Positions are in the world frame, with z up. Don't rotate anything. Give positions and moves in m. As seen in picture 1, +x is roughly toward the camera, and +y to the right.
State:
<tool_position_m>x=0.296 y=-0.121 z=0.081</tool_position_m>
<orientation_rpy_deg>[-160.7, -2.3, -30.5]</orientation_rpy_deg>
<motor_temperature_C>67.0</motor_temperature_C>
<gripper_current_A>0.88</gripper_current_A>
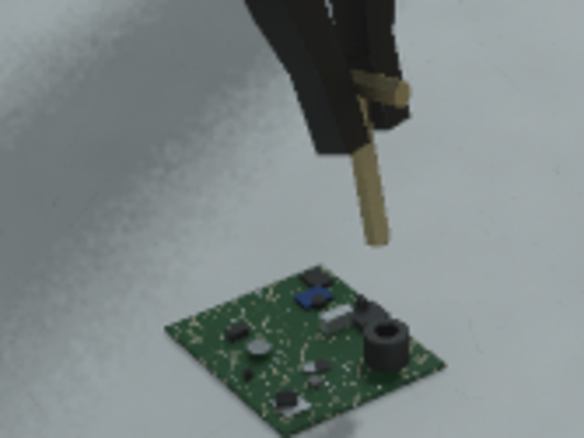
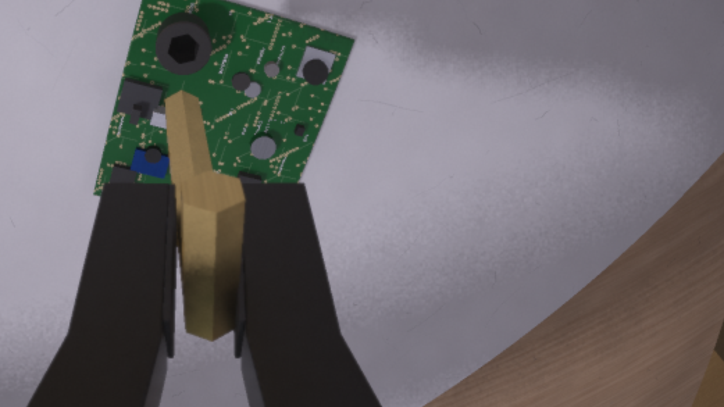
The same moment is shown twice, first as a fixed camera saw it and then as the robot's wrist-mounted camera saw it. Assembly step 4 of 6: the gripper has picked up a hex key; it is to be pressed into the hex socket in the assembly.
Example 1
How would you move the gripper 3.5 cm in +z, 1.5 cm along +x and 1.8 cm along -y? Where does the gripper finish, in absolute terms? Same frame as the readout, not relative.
x=0.311 y=-0.139 z=0.116
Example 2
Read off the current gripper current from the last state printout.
0.88 A
